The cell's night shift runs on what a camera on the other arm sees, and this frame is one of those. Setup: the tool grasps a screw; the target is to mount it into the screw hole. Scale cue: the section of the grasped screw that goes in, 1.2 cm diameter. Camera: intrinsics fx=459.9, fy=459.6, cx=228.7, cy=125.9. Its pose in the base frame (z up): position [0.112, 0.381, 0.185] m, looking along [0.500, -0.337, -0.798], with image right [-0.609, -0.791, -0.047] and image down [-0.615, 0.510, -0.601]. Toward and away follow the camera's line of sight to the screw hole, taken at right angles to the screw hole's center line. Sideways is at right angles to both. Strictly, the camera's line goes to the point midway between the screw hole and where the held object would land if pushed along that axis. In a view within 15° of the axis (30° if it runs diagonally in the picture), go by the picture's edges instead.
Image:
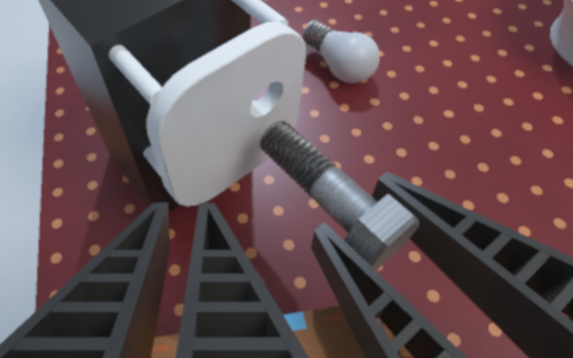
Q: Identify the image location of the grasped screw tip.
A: [272, 134]

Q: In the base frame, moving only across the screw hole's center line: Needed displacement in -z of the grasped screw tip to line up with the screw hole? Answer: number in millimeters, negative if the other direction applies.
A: -9.7

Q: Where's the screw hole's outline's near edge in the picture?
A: [259, 91]

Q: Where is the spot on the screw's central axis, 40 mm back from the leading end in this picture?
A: [371, 225]

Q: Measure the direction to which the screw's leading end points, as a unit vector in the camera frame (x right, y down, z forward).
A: [-0.60, -0.60, 0.53]

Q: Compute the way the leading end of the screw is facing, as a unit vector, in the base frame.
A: [1.00, -0.01, -0.03]

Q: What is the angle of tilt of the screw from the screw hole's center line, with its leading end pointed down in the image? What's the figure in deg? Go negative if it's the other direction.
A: +1

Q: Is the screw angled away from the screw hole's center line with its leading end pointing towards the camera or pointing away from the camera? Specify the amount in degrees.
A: Away, 2°

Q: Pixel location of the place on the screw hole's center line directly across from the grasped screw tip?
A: [279, 111]

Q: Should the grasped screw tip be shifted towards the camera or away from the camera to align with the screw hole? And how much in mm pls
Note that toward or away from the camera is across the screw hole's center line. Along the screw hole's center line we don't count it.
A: Towards, 7.5 mm

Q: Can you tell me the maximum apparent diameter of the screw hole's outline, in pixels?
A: 44 px

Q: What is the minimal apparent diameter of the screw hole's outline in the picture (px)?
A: 21 px

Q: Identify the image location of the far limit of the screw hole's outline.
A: [274, 106]

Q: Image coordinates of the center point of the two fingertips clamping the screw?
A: [348, 210]

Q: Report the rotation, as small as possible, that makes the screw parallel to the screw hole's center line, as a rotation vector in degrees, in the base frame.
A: [0, -2, 0]

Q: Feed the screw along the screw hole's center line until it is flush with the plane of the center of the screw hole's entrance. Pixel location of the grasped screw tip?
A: [260, 123]

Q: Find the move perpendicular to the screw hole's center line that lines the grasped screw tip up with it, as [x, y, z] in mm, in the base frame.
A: [0.0, -2.4, 9.7]
